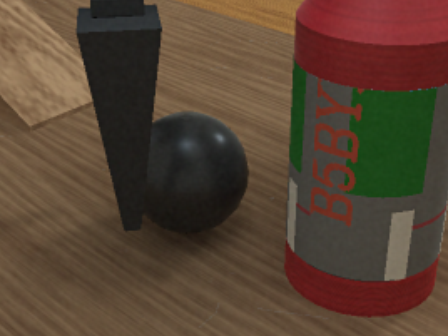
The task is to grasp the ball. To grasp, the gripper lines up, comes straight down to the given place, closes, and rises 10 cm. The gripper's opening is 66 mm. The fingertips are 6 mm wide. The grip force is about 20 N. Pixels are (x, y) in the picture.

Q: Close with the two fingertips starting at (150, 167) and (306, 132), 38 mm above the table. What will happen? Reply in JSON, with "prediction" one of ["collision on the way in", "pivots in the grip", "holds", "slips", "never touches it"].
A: {"prediction": "slips"}
